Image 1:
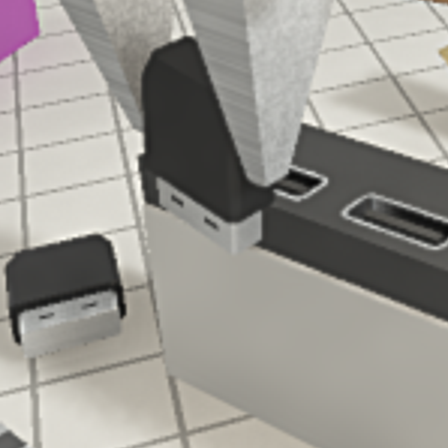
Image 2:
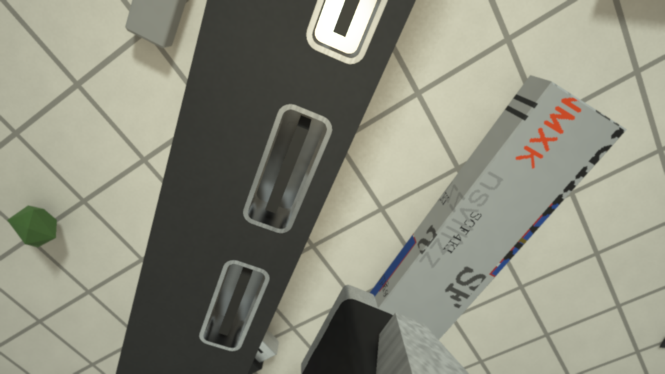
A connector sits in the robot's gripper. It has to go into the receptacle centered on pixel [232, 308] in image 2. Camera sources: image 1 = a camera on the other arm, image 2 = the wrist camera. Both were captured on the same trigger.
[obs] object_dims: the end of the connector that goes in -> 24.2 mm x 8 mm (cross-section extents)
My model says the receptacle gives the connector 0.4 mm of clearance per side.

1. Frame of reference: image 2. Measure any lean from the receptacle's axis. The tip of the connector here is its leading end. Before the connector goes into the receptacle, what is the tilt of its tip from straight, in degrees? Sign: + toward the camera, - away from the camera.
-9°
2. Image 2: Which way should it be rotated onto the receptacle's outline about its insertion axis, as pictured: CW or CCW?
CCW
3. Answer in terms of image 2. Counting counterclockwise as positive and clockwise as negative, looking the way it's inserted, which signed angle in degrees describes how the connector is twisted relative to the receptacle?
-4°
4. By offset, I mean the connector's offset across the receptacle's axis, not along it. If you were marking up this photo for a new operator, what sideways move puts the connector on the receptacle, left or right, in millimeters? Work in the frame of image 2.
Left, 24.8 mm
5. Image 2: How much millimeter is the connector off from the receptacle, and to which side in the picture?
24.8 mm to the right
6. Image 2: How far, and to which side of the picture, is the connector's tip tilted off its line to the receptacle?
3° to the left
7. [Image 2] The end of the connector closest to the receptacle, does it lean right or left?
It leans left.
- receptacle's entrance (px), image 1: (271, 174)
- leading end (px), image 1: (209, 220)
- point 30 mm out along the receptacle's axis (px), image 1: (257, 52)
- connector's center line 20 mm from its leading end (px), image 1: (208, 140)
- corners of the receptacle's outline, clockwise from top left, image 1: (218, 169), (245, 152), (326, 180), (300, 198)
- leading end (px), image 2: (337, 331)
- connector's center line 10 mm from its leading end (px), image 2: (340, 362)
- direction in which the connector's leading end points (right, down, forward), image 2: [-0.07, -0.27, 0.96]
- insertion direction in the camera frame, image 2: [0.01, -0.41, 0.91]
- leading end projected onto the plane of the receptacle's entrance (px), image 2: (337, 321)
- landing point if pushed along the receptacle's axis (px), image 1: (211, 233)
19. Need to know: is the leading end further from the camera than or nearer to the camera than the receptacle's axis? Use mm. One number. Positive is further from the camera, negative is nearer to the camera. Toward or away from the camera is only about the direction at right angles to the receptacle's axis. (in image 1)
-20.4
